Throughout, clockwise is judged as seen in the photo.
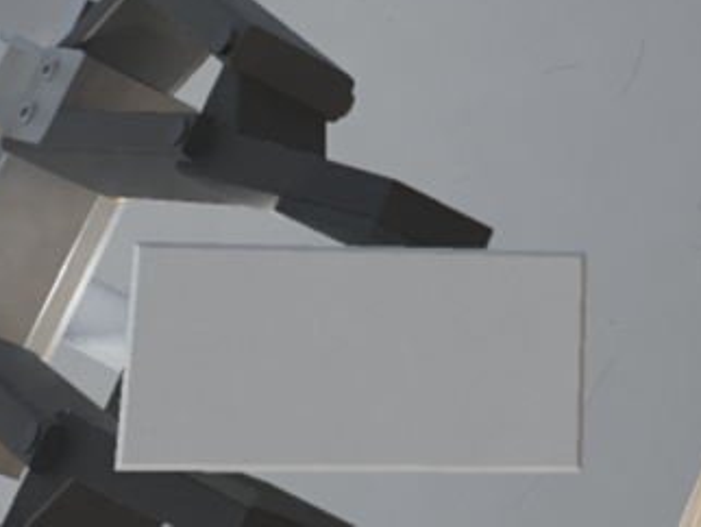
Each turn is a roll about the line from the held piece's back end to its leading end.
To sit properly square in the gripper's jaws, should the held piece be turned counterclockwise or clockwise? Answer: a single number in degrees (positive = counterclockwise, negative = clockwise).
-21

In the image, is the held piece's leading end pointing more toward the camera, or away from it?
toward
